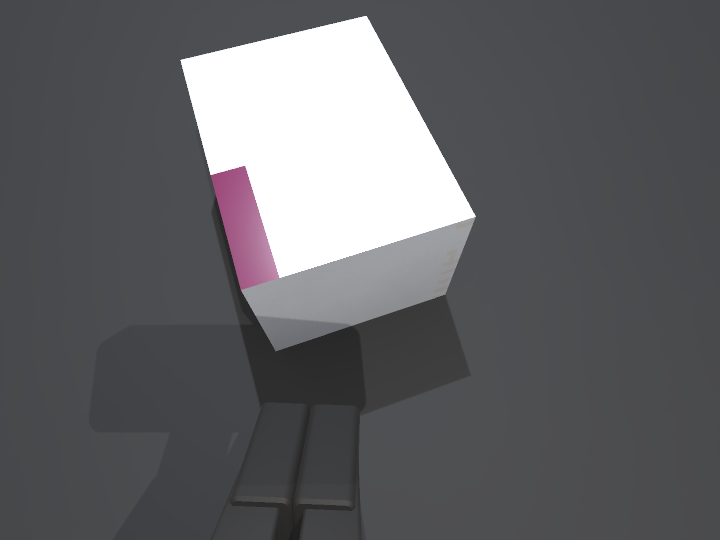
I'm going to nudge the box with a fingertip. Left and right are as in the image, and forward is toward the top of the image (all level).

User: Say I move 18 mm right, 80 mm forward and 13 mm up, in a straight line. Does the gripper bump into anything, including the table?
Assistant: Yes.

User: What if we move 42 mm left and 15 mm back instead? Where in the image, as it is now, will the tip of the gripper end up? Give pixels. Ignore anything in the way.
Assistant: (76, 533)

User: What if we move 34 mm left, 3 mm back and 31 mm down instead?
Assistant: (186, 475)

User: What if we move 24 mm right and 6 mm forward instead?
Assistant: (431, 414)
